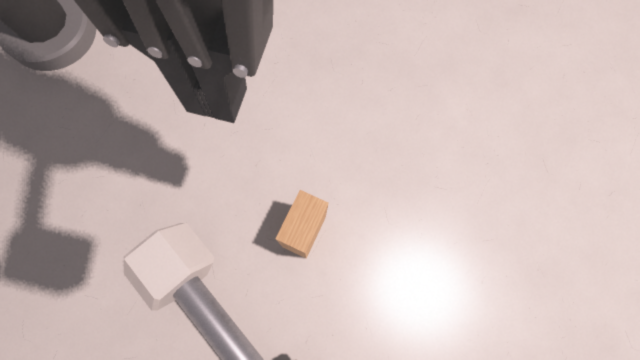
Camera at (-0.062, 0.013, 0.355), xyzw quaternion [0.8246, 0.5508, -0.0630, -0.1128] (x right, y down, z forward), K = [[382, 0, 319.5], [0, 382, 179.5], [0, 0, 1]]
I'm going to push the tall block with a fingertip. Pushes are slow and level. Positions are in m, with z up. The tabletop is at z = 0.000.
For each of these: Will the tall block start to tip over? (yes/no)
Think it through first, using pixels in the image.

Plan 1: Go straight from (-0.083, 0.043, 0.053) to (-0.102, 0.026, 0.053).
Center of mass: (303, 227)
Path: (337, 240) to (308, 226)
The push is 0.053 m up, and the edge of the base is 0.012 m past the center of mass.
Tipping takes table friction over about 0.2, and most tables have more.
Answer: yes
